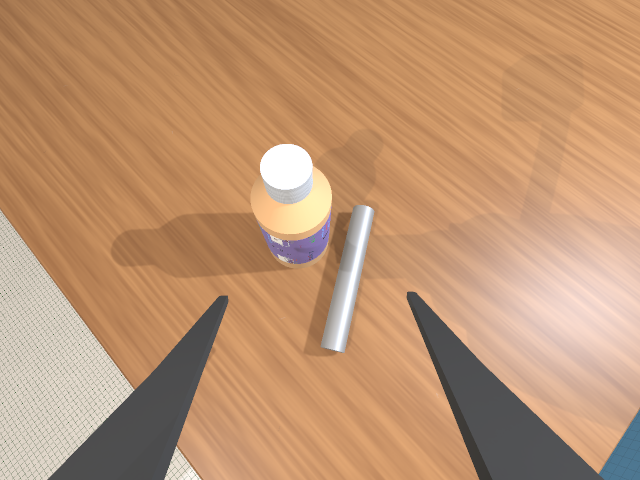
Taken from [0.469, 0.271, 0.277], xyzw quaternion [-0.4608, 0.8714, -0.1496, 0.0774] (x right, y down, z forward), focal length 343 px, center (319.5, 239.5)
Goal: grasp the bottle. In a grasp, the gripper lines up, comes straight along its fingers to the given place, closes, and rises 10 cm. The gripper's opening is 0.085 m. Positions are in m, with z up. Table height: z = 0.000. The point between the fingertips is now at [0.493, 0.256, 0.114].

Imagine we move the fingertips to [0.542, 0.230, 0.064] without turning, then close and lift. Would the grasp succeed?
No

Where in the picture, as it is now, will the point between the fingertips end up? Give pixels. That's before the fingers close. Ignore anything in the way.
[308, 228]
